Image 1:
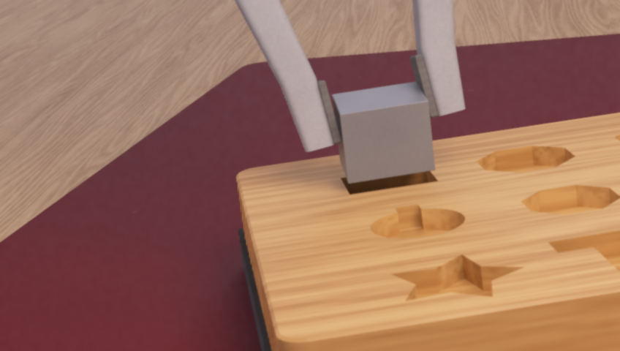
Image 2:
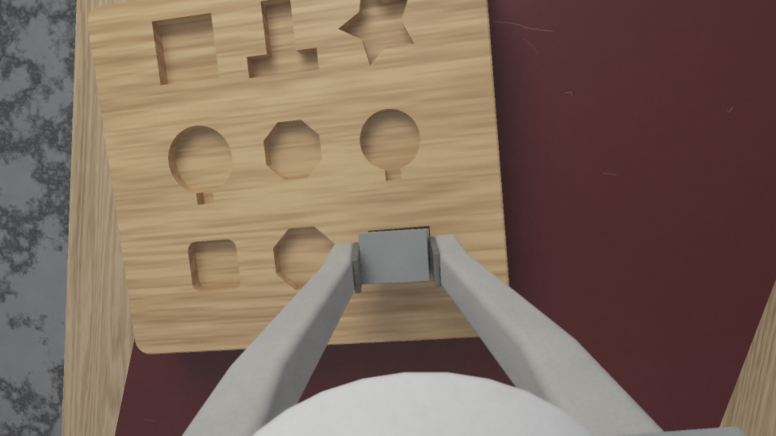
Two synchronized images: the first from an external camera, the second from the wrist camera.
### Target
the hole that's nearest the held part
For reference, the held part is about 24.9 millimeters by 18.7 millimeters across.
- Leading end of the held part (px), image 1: (386, 165)
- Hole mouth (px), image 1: (388, 179)
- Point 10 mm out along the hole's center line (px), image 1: (384, 146)
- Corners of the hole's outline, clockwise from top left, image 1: (340, 178), (425, 165), (438, 181), (349, 194)
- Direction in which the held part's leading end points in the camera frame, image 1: [0.12, 0.92, 0.36]
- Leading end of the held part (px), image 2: (399, 253)
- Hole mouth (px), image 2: (400, 251)
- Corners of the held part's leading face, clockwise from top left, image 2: (367, 232), (428, 228), (432, 274), (370, 278)
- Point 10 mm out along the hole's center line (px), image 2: (397, 256)
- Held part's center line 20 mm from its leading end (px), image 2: (394, 257)
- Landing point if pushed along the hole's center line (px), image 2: (400, 251)
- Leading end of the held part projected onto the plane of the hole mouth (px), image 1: (388, 179)

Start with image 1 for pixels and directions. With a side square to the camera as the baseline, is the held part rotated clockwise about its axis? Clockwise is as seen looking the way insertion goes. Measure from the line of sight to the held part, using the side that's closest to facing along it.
No

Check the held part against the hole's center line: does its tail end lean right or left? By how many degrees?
0 degrees

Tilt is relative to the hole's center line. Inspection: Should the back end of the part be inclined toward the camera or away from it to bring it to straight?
The back end should be inclined 6° away from the camera.

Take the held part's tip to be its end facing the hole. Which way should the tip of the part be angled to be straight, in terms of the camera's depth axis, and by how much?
Toward the camera, 6°

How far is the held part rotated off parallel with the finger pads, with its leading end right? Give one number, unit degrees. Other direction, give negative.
-7

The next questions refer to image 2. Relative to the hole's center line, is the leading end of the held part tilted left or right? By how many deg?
0 degrees
